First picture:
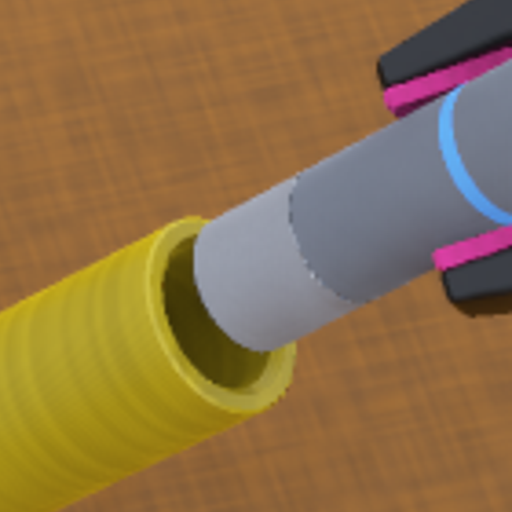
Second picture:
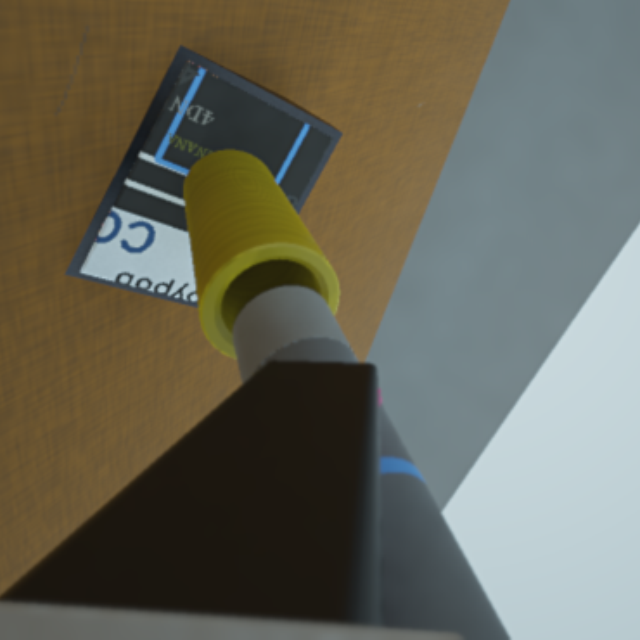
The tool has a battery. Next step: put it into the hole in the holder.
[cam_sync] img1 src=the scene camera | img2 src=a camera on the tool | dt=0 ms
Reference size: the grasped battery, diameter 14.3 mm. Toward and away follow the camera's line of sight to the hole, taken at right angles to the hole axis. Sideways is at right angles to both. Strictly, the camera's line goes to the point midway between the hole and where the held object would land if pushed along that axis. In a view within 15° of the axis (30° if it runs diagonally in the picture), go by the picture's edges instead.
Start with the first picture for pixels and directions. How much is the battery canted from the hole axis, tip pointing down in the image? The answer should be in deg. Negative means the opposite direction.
+1
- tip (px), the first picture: (242, 285)
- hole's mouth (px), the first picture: (223, 314)
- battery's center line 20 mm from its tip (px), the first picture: (390, 208)
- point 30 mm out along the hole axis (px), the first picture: (448, 202)
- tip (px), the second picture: (283, 327)
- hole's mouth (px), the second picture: (274, 306)
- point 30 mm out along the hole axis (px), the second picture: (329, 451)
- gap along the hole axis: 0.0036 m
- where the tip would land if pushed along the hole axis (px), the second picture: (278, 314)
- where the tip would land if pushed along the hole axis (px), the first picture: (216, 299)

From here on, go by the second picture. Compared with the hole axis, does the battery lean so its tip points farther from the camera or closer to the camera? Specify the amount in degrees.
1° closer

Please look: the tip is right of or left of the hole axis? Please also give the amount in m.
0.0001 m right
